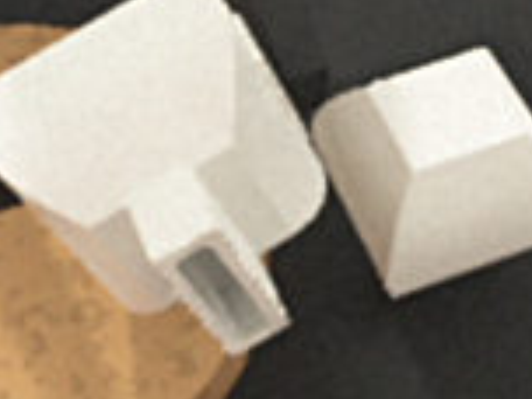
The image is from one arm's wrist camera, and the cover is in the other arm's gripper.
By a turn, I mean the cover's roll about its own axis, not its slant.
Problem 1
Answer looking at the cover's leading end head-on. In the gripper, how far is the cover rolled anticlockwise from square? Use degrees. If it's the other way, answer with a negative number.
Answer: 17
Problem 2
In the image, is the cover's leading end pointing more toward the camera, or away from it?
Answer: toward
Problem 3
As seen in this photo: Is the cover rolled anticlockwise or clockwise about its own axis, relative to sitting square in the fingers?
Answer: anticlockwise
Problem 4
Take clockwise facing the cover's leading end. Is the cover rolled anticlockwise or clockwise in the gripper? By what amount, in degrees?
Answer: 17 deg anticlockwise
